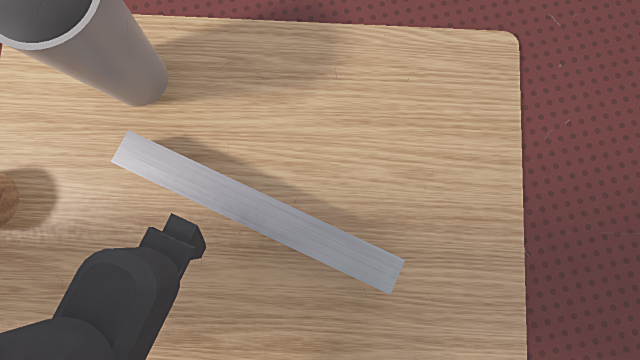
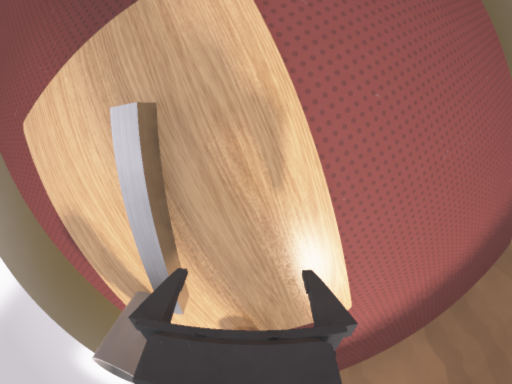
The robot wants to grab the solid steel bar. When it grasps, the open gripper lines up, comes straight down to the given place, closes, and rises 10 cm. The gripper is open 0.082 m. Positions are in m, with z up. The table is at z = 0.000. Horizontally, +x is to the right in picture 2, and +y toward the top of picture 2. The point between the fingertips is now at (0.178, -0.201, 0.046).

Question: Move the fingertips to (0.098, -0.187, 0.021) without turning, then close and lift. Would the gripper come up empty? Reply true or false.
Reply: false
